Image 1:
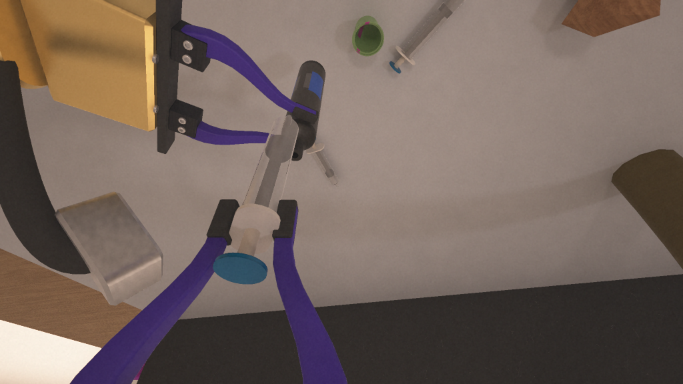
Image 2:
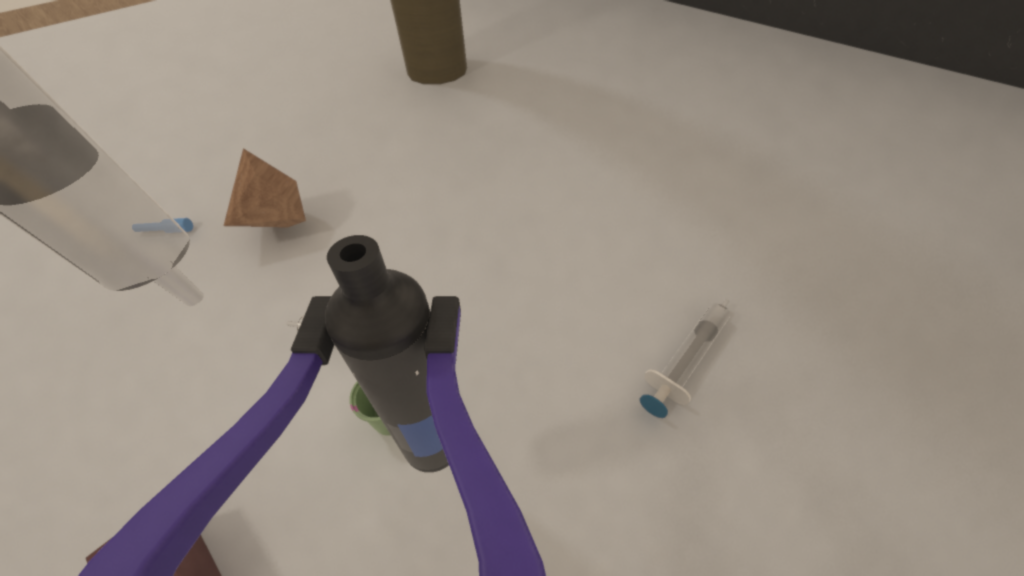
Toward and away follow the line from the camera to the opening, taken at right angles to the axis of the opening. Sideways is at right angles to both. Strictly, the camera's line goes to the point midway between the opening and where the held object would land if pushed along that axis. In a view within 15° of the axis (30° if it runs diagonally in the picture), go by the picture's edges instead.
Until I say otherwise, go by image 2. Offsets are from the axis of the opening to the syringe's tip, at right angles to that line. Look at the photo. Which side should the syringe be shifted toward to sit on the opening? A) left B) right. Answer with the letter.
B
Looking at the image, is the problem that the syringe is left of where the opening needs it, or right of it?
It's left of it.
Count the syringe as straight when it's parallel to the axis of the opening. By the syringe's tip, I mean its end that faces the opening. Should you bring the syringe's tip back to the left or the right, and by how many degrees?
The left, 5°
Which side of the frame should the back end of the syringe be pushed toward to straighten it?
Right
